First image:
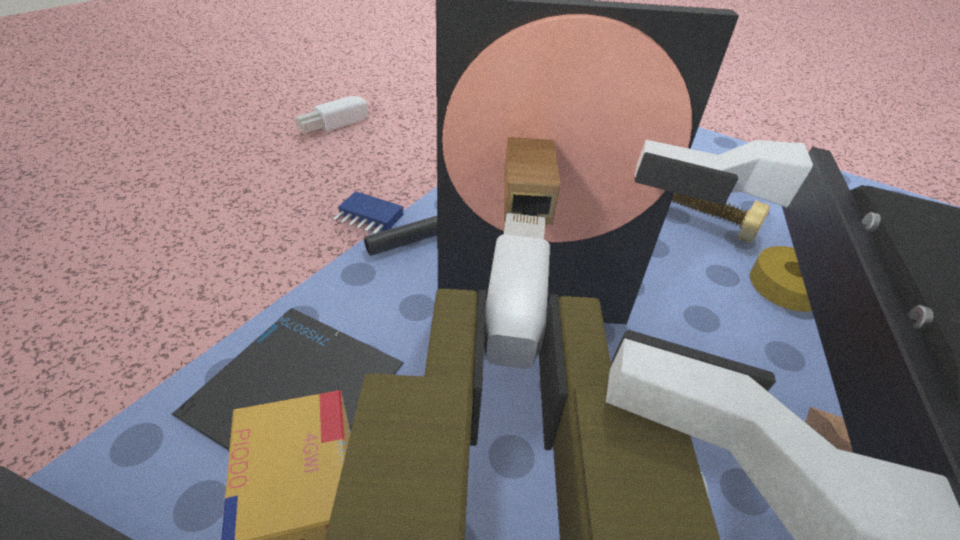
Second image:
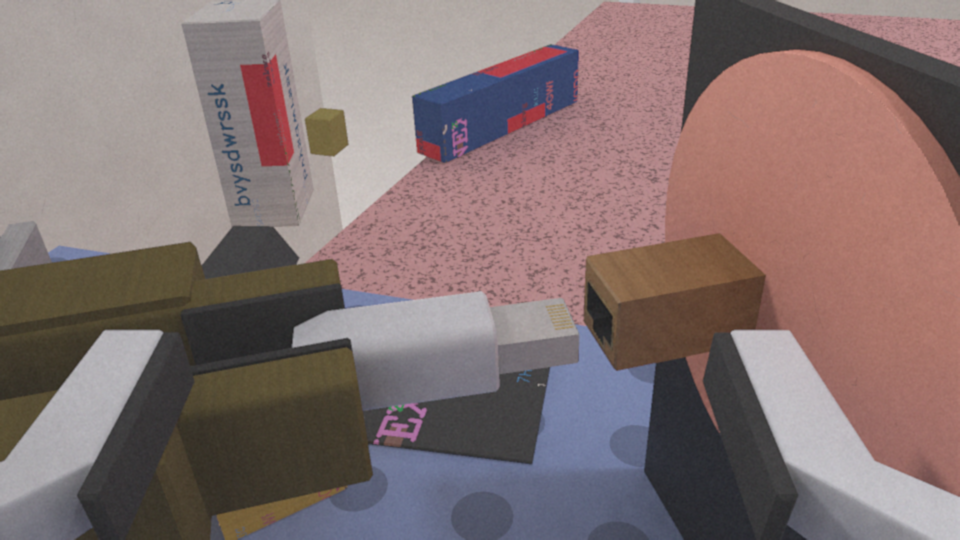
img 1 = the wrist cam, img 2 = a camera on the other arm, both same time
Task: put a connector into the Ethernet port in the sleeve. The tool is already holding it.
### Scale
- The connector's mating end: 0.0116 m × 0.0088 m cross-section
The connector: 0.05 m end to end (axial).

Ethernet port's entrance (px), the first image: (531, 204)
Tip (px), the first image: (524, 223)
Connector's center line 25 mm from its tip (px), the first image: (518, 279)
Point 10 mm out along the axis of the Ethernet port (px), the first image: (532, 224)
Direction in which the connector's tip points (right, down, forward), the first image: [0.13, -0.67, 0.73]
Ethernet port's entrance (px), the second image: (599, 312)
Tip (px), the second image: (571, 329)
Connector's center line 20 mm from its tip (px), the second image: (465, 343)
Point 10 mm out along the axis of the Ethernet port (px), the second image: (547, 322)
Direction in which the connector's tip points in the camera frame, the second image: [0.99, -0.12, 0.11]
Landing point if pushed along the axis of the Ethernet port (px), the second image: (595, 324)
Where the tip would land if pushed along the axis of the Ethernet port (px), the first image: (524, 214)
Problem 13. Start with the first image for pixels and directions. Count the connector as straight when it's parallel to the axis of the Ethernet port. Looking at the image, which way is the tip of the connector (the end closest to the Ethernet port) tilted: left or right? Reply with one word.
right
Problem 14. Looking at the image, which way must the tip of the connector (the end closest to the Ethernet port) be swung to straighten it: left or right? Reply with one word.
left
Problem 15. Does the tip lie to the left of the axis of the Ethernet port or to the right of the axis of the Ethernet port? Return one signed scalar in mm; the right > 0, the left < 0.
-2
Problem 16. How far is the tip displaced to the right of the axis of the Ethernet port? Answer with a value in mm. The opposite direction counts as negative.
-2
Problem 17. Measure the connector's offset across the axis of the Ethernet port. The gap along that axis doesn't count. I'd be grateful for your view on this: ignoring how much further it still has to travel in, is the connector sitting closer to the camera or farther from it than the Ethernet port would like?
farther
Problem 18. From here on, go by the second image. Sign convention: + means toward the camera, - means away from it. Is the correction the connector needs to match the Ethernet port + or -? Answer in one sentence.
The correction is +.
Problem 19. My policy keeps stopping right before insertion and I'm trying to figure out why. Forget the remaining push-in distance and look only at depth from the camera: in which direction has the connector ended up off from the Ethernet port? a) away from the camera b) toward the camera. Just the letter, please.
a
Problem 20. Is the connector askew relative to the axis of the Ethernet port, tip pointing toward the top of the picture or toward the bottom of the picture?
Down
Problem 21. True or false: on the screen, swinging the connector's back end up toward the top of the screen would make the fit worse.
True
